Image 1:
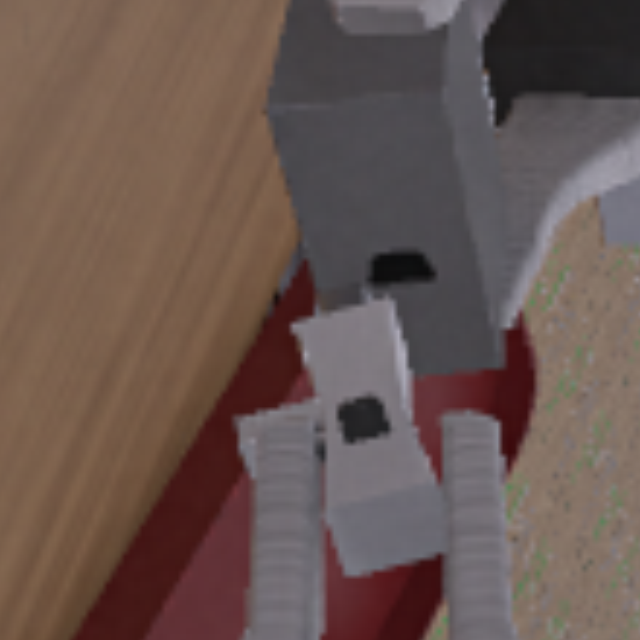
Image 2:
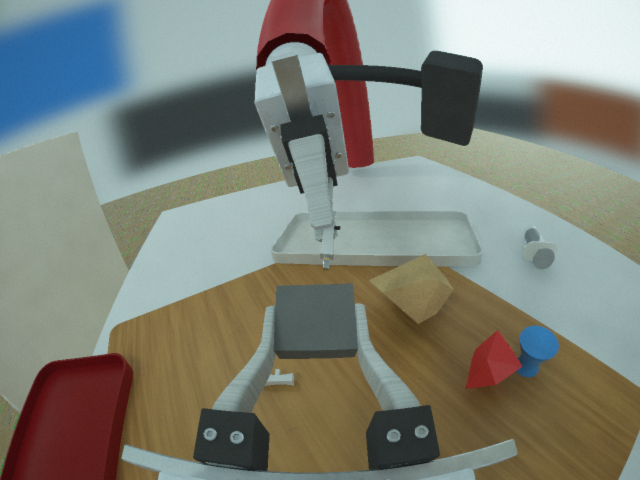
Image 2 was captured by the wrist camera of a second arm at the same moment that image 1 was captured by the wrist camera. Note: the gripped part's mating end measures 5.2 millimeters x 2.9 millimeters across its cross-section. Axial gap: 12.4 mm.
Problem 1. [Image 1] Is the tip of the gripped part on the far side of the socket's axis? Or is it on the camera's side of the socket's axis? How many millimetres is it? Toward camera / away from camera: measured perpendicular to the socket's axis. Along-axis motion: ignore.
6 mm to the camera's side

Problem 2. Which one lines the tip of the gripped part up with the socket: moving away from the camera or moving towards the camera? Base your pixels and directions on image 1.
Away

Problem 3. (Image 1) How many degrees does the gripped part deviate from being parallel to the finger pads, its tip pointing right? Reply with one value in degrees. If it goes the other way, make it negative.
-8

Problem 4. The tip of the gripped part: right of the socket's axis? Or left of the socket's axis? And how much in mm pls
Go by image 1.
4 mm left

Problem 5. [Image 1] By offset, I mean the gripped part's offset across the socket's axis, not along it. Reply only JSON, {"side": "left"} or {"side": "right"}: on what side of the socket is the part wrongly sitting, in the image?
{"side": "left"}

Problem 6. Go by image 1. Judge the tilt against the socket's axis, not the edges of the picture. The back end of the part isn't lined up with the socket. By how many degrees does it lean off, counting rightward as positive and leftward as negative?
+11°

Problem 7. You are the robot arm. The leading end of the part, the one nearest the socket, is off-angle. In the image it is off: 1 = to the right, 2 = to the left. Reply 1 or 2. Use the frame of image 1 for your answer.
2

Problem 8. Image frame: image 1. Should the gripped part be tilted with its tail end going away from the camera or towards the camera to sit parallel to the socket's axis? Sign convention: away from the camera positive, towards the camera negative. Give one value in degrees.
9

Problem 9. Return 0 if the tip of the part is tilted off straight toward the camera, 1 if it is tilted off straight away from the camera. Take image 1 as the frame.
1
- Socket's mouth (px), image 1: (400, 268)
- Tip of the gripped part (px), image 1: (342, 300)
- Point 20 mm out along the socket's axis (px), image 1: (385, 428)
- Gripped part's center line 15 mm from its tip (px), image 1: (365, 410)
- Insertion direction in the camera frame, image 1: [0.07, -0.53, 0.85]
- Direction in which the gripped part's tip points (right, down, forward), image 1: [-0.13, -0.40, 0.91]
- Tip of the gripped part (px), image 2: (325, 269)
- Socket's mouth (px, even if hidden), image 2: (309, 291)
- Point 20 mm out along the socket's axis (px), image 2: (309, 253)
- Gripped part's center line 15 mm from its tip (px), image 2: (327, 239)
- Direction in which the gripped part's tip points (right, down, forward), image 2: [-0.07, 0.92, -0.38]
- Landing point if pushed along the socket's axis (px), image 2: (326, 293)
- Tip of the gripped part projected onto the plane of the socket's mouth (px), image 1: (355, 206)

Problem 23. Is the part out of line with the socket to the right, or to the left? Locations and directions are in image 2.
right

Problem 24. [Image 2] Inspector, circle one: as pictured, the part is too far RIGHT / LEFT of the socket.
Right
